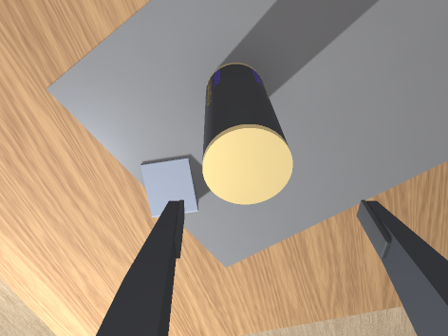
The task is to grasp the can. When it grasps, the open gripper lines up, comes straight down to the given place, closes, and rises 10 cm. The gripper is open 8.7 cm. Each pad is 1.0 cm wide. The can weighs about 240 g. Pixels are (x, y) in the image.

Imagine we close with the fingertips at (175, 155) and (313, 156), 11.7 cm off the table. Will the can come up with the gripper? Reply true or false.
true
